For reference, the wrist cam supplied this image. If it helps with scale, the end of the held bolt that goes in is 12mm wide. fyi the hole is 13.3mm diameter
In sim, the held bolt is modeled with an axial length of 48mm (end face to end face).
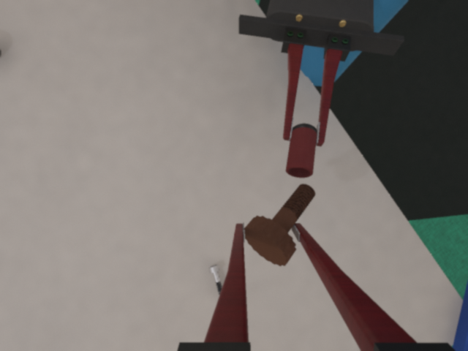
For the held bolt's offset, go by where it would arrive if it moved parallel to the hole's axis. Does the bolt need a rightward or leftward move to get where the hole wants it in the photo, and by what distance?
Leftward, 6 mm
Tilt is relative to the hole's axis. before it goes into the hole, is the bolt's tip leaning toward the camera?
no
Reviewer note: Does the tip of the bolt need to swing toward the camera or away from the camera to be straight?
The tip needs to swing 19° toward the camera.
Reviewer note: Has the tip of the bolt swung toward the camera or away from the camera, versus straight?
The tip has swung 19° away from the camera.
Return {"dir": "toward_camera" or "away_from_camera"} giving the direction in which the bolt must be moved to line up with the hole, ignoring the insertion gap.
{"dir": "toward_camera"}
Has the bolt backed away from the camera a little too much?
Yes
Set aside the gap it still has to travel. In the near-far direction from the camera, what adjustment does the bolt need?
Move it nearer the camera.
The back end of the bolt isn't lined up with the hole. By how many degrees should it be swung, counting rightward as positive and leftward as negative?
+24°
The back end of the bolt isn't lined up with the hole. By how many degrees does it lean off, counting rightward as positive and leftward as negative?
-24°
